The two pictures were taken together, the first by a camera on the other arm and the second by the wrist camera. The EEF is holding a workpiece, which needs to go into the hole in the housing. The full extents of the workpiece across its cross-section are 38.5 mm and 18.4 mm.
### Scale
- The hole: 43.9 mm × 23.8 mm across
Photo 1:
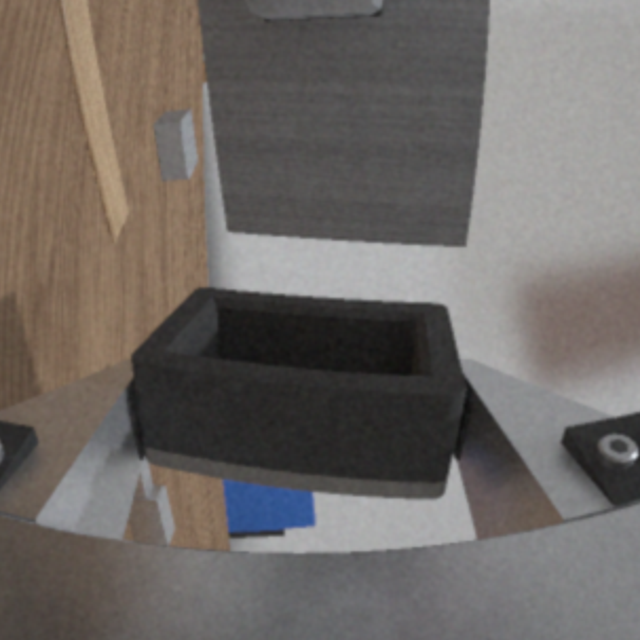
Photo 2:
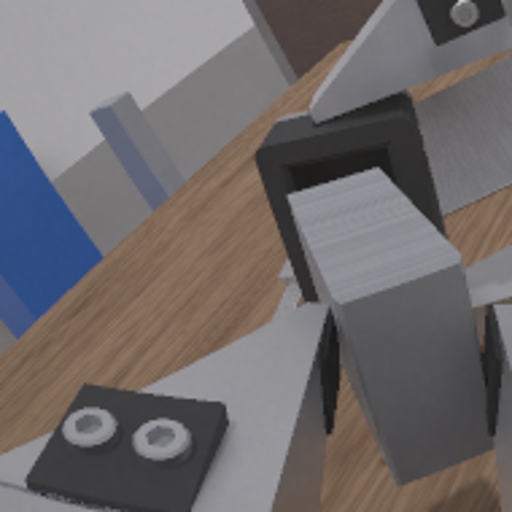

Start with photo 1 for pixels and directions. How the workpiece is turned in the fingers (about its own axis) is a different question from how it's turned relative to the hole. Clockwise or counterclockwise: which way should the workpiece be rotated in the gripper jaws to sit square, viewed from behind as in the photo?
Clockwise
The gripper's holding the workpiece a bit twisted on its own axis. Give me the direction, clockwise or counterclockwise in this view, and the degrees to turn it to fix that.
Clockwise, 13°
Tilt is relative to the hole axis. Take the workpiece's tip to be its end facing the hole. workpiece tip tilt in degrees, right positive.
3
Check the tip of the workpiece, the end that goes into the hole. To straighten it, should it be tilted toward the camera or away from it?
Toward the camera
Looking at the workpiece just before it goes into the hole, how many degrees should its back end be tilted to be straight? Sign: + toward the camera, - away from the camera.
-19°
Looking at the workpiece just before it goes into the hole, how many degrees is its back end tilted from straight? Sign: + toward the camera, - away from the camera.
+19°
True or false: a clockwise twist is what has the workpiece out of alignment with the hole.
True
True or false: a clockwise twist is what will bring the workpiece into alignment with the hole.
False
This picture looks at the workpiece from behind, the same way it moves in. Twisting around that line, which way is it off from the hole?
Clockwise.
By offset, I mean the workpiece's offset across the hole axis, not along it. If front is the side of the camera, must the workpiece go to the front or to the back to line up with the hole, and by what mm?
To the back, 3.8 mm.
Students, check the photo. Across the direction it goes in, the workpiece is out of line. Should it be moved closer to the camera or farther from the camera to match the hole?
Farther
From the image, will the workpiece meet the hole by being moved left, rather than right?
Yes
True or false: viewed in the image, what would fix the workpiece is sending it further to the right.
False
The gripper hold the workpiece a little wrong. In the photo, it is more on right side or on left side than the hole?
Right side
